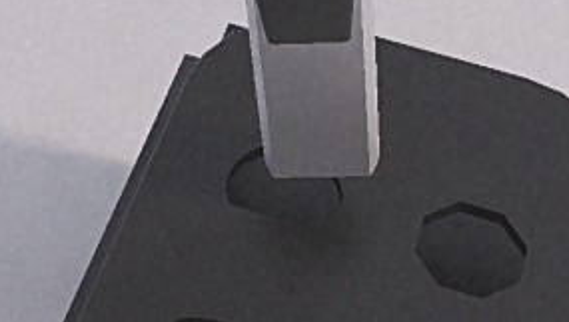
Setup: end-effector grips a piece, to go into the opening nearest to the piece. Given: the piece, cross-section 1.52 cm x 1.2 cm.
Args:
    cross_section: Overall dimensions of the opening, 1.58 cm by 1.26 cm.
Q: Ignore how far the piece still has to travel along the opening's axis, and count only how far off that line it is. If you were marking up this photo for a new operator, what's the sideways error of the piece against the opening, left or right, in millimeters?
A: Right, 4.4 mm
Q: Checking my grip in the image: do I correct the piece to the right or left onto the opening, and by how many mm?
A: Left, 4.4 mm
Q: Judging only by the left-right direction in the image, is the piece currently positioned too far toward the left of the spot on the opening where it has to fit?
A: No
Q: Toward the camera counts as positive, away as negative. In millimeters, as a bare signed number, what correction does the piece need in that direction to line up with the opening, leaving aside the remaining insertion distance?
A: 0.9
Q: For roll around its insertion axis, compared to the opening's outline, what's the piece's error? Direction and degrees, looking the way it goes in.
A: Counterclockwise 17.1°
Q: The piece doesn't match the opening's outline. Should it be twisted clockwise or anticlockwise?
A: clockwise
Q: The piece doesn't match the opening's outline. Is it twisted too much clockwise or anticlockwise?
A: anticlockwise
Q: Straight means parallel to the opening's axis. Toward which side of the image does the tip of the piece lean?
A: Right
